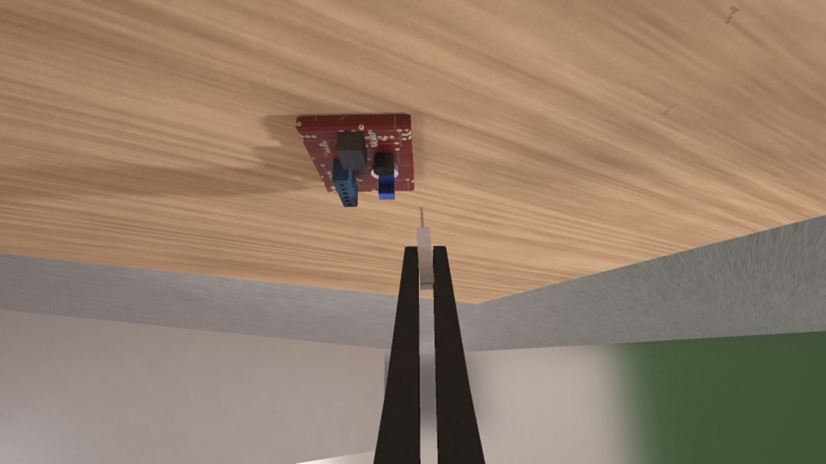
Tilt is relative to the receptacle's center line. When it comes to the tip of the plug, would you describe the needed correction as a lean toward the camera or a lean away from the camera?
Away
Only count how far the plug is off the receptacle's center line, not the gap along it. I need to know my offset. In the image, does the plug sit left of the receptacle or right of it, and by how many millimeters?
Right of it, 21 mm
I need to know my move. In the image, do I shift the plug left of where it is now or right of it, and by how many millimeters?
Left of it, 21 mm
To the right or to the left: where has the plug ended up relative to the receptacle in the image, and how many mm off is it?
To the right, 21 mm
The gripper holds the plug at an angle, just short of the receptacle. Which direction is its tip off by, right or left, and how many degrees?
Left, 4 degrees
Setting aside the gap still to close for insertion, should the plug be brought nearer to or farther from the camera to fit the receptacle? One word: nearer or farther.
nearer
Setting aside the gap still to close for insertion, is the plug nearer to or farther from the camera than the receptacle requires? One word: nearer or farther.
farther
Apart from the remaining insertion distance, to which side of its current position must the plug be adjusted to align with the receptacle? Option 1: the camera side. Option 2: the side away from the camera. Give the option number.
1
